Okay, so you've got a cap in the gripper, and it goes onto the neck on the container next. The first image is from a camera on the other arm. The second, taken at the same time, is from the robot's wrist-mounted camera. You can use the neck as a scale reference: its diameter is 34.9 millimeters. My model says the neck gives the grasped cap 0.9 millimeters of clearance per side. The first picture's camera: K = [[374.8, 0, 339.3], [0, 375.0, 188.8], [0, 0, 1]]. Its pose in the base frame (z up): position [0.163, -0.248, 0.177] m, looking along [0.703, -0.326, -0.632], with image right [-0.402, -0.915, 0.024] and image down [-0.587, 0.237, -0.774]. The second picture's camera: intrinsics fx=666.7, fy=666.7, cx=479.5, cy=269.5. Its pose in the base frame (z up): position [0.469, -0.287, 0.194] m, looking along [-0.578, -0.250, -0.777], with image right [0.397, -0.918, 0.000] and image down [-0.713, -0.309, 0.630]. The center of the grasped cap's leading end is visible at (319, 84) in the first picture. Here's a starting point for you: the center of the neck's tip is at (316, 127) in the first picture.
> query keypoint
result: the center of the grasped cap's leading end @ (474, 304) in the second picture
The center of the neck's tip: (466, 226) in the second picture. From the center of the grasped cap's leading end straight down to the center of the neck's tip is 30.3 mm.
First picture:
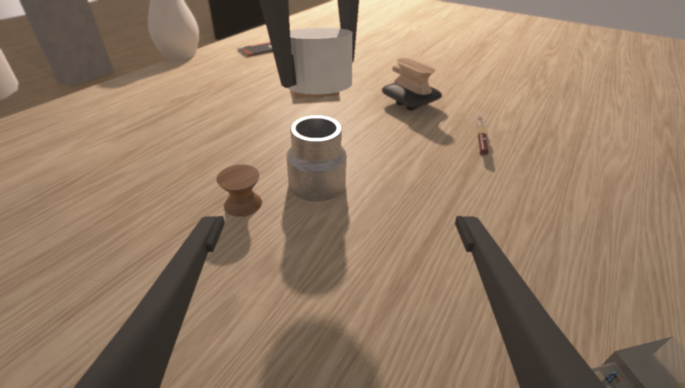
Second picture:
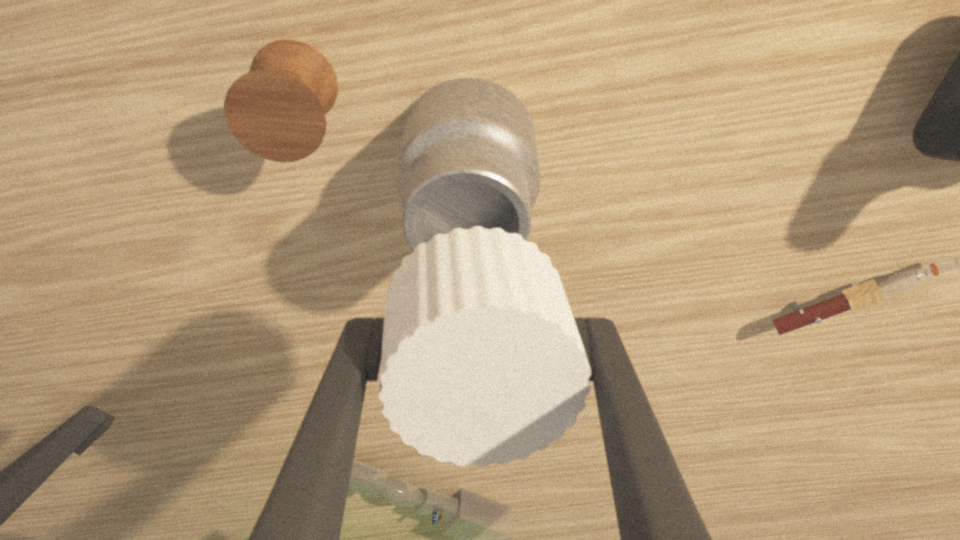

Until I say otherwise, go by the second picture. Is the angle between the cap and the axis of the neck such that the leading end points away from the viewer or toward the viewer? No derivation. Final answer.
Away
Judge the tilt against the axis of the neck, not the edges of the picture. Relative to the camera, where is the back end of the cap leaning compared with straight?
Toward the camera
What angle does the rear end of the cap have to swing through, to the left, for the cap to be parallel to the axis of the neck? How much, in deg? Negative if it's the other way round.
4
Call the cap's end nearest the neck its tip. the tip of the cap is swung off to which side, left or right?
left
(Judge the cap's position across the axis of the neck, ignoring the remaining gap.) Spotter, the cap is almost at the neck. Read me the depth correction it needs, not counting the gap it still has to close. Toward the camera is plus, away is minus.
+0.9 mm
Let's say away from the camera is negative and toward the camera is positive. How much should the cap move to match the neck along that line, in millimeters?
+0.9 mm
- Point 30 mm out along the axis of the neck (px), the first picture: (315, 85)
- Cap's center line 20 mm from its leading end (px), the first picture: (317, 51)
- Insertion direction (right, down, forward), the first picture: [-0.02, 0.77, 0.63]
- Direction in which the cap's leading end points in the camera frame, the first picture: [0.01, 0.86, 0.51]
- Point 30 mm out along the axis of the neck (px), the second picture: (464, 300)
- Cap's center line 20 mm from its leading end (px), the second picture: (481, 359)
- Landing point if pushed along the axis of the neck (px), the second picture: (475, 229)
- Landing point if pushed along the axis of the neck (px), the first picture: (319, 126)
